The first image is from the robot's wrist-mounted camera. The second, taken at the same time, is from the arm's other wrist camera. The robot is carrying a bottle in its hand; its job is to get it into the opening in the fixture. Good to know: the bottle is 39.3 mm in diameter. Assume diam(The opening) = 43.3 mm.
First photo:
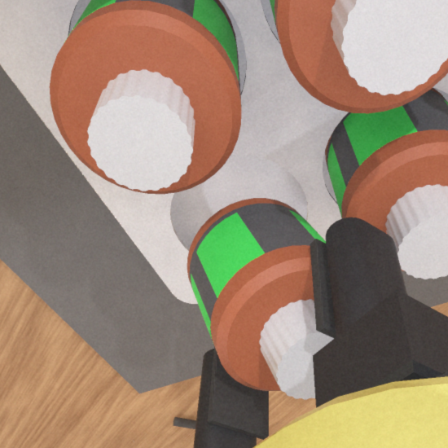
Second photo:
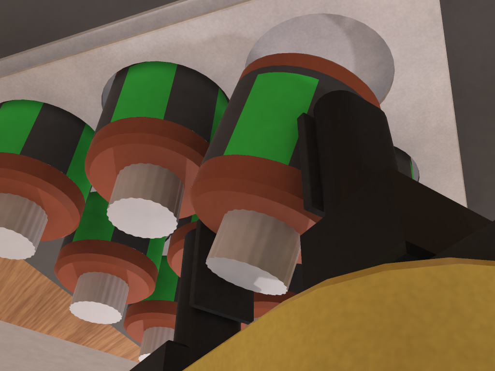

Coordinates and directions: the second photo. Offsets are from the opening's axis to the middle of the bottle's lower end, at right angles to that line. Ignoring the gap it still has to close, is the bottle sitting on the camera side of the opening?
Yes

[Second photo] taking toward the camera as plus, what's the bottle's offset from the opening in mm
+4.6 mm

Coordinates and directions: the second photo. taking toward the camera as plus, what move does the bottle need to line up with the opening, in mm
-4.6 mm

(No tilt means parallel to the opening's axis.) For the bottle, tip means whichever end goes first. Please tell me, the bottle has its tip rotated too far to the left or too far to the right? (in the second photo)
Too far to the right.

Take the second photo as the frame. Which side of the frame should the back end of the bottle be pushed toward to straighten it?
Right

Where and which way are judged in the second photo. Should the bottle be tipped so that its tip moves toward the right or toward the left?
Its tip should move toward the left.

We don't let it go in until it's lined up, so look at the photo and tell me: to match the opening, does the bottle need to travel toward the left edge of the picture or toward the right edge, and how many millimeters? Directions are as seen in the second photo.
Toward the right edge, 2.2 mm

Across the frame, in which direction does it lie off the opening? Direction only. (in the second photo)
left

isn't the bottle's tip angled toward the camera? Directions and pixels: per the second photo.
yes
